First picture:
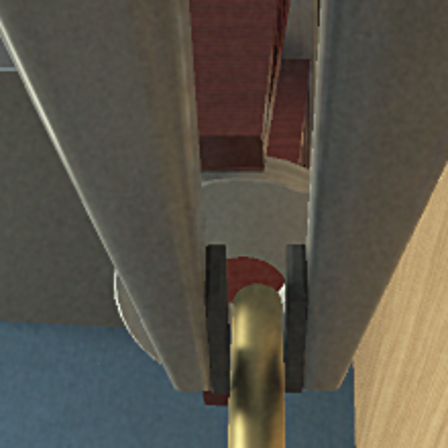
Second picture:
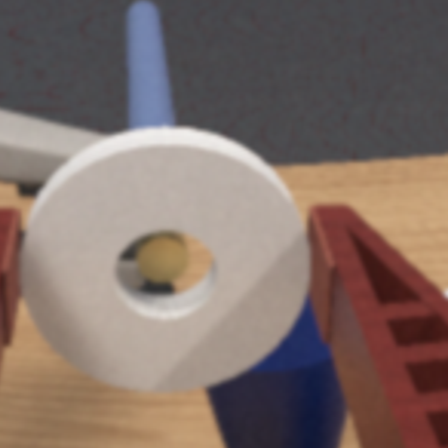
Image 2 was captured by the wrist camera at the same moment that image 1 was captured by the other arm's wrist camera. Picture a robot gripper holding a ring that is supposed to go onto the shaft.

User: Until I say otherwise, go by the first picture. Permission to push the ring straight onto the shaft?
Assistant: Yes. It's lined up and straight, so push it straight on.
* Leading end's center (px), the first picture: (243, 295)
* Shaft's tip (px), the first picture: (257, 304)
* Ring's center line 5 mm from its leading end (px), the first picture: (244, 271)
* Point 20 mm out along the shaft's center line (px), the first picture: (258, 215)
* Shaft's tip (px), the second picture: (163, 260)
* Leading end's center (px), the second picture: (163, 254)
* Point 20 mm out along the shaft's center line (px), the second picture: (169, 343)
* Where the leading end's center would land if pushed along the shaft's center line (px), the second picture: (163, 247)
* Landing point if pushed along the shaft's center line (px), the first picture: (243, 304)
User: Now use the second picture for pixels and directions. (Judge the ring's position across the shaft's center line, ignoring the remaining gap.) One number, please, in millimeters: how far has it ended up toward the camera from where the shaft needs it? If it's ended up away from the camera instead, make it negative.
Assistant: +1.8 mm
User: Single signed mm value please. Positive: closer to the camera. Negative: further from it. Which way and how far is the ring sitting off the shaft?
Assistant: 1.8
